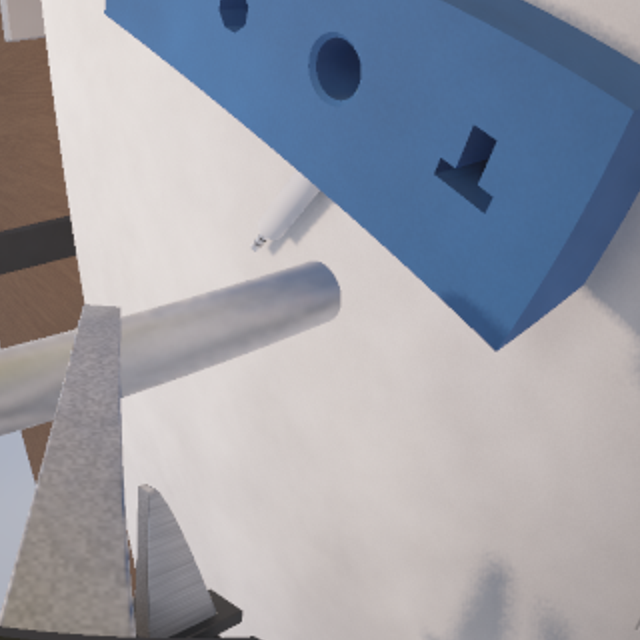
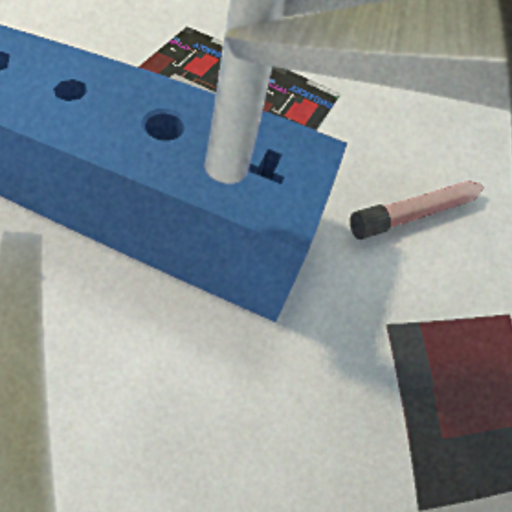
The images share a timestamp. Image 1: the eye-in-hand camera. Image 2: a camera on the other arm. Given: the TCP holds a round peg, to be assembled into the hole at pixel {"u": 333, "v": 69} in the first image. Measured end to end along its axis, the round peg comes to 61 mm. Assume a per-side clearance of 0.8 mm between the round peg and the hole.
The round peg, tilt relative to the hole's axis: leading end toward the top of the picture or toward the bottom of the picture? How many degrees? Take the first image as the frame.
2 degrees down

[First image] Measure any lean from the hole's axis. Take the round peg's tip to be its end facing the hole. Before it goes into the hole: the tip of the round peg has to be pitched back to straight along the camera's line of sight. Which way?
Toward the lens

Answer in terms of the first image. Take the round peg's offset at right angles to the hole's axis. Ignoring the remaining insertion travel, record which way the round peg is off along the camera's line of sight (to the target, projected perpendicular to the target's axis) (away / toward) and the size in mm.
Toward, 3.8 mm

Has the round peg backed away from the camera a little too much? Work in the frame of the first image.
No
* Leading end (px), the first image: (318, 291)
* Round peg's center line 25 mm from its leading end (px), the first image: (198, 332)
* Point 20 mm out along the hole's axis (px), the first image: (255, 77)
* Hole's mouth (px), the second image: (164, 124)
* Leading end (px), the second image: (226, 167)
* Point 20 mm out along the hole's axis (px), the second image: (168, 74)
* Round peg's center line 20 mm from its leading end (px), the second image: (238, 104)
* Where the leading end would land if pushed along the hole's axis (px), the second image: (216, 217)
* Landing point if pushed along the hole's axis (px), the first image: (394, 261)
